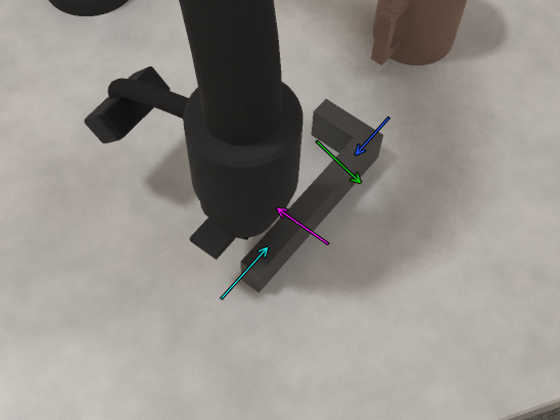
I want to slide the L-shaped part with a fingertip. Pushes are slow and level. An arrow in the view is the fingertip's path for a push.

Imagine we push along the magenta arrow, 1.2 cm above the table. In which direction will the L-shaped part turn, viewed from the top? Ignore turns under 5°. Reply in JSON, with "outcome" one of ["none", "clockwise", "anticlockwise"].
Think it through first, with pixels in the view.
The push goes from (327, 243) to (277, 208).
In the view, it goes mostly left.
The center of mass is at (319, 189).
The push's line passes below the center of mass.
Pushing left, below the center of mass, turns it clockwise.
Answer: {"outcome": "clockwise"}
